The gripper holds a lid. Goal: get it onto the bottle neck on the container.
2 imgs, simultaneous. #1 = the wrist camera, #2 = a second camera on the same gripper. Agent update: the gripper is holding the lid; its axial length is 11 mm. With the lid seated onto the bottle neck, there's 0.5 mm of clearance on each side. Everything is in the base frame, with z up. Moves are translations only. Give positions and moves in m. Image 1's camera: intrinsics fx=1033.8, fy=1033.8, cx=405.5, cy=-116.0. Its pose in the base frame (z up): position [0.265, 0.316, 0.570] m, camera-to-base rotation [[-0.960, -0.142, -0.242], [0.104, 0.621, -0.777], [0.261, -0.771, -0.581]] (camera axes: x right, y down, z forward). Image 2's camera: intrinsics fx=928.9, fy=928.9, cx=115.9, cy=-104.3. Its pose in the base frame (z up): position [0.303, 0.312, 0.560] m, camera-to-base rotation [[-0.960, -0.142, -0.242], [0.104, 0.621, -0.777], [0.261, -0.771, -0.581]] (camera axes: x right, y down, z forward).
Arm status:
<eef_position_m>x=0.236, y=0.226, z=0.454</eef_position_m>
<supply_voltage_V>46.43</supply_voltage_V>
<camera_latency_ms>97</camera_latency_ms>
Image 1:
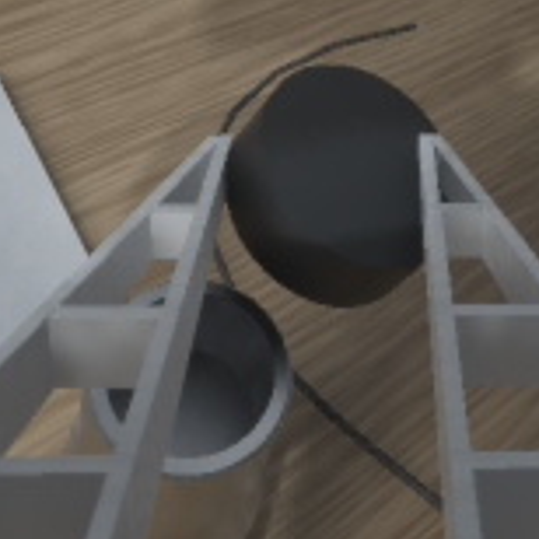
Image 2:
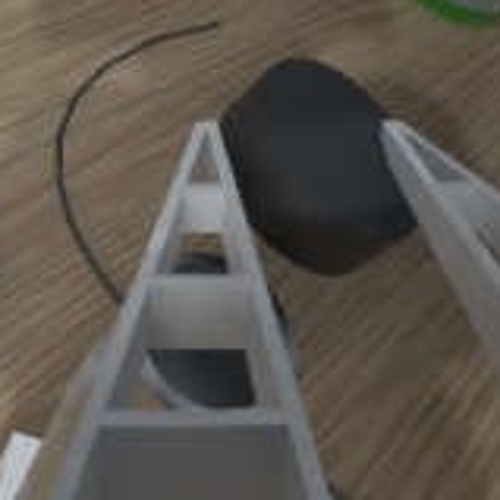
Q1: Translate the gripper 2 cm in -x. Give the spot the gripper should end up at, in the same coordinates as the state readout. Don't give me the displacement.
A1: x=0.216, y=0.226, z=0.454
